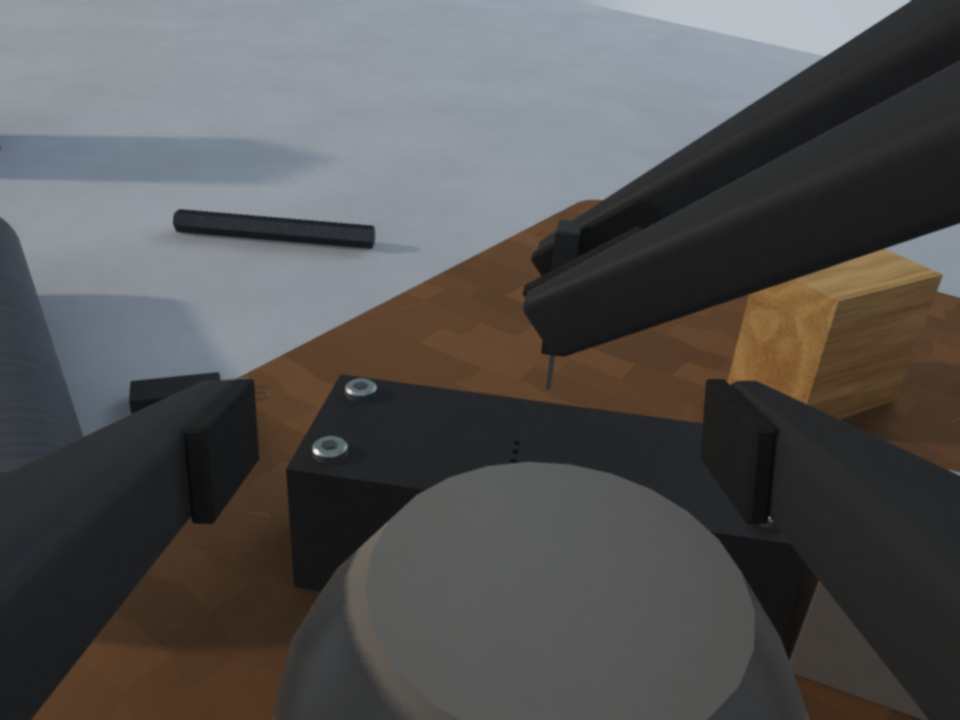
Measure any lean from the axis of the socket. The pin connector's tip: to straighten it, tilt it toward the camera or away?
Away, by 8.2°.
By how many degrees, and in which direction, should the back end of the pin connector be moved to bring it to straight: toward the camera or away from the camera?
8.2°, toward the camera
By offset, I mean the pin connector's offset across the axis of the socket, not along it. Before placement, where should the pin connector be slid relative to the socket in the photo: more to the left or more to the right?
It should be slid more to the left.
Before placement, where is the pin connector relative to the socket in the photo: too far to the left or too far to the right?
It's too far to the right.
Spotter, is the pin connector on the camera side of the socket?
No
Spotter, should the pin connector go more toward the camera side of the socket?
Yes
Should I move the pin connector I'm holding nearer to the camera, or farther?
I should move it nearer.
